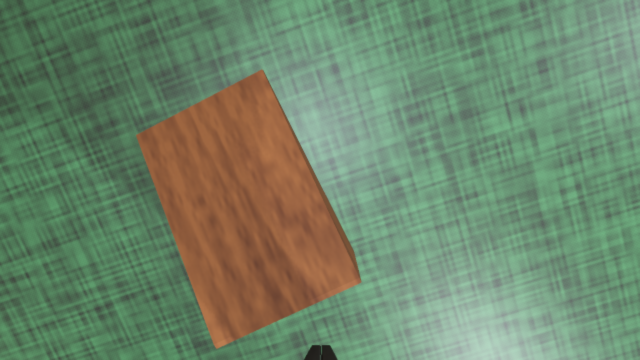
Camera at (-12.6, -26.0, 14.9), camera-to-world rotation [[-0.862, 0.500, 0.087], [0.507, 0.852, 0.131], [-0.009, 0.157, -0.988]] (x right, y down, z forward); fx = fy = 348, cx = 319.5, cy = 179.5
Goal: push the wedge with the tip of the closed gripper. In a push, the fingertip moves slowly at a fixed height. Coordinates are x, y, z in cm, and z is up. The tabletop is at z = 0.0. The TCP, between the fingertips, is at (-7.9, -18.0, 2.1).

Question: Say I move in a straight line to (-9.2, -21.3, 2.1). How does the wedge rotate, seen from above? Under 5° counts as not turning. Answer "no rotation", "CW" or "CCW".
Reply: CCW
